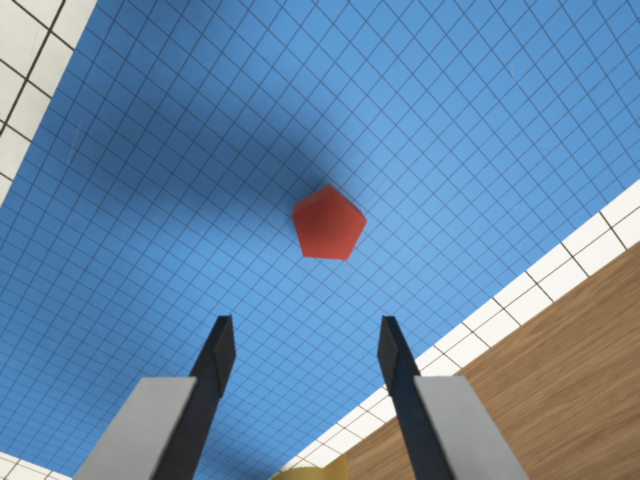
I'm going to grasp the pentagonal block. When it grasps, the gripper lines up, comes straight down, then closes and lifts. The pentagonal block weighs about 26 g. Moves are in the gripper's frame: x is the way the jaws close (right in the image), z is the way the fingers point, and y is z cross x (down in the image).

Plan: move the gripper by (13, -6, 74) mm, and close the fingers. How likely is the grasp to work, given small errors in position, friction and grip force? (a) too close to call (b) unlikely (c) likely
c
